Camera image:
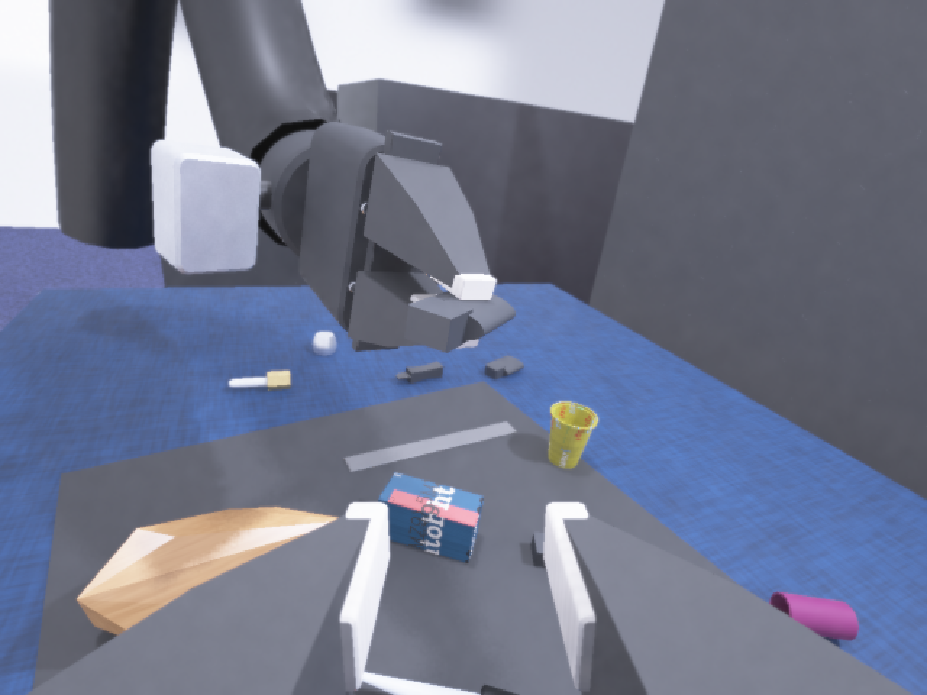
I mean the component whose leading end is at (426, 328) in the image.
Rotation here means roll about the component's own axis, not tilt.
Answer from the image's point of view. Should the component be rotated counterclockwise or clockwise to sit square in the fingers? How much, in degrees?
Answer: Clockwise, 5.5°
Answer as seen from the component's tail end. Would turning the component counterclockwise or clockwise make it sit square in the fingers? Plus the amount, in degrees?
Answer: Counterclockwise, 5.5°
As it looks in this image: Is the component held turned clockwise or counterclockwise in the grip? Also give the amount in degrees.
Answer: Counterclockwise, 5.5°
